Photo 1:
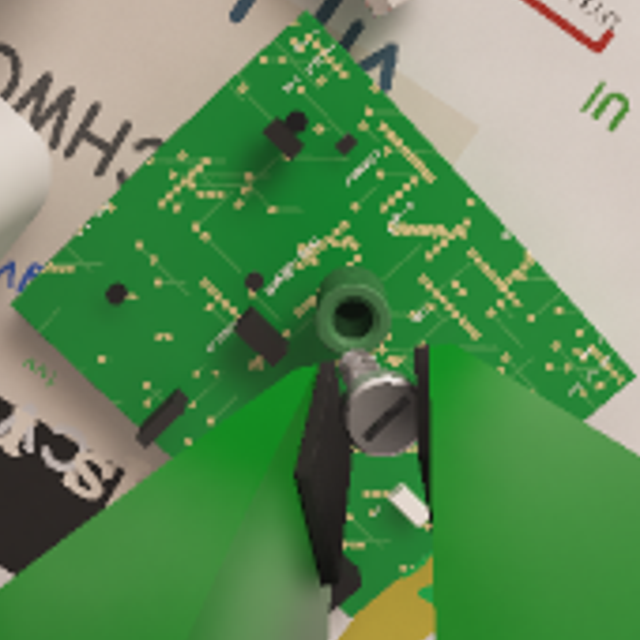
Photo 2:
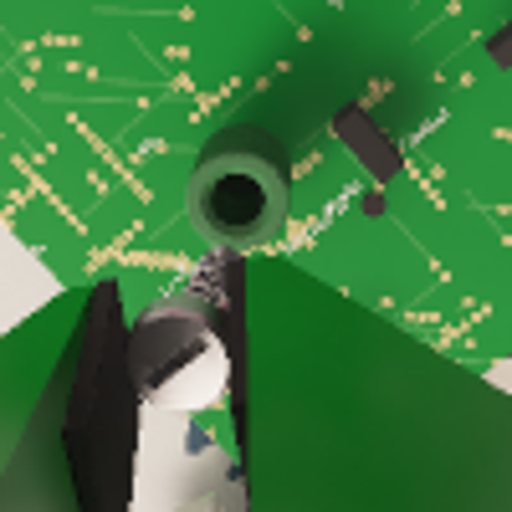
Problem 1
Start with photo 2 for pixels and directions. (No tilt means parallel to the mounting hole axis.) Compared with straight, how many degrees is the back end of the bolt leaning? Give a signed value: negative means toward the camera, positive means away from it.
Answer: +3°
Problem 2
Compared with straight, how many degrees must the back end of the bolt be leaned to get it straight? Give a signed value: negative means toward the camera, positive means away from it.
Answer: -3°
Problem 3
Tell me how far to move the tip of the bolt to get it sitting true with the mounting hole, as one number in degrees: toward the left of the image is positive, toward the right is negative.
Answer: 6°
